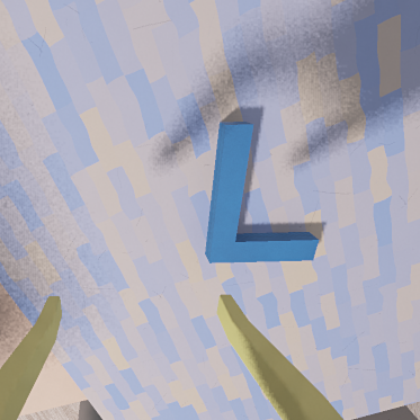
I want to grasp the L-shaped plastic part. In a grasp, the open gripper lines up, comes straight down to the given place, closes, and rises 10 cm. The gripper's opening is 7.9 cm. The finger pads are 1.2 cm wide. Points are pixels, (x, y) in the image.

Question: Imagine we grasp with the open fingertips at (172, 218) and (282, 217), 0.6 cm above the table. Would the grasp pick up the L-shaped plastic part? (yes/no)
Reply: yes
